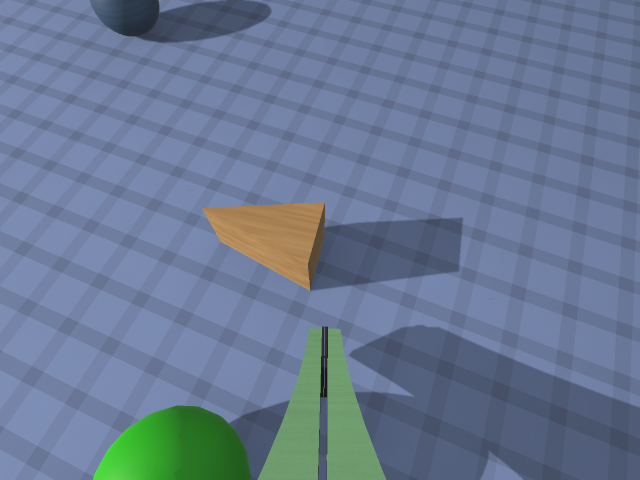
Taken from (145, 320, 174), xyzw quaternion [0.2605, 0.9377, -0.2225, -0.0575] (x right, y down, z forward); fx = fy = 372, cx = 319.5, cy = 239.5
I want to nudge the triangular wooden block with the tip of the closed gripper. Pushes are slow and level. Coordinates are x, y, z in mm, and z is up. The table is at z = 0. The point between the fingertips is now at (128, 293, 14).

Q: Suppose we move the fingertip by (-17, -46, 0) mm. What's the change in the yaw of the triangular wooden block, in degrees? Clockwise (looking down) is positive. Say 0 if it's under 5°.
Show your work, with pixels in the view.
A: The push goes from (324, 340) to (304, 238).
In the view, it goes mostly up.
The center of mass is at (281, 241).
The push's line passes right of the center of mass.
Pushing up, right of the center of mass, turns it counterclockwise.
Answer: -33

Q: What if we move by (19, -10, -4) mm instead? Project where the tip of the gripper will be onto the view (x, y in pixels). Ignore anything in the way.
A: (274, 345)

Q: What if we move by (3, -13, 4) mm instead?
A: (302, 316)

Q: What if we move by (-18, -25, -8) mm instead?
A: (329, 279)

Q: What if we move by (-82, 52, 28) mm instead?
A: (599, 331)
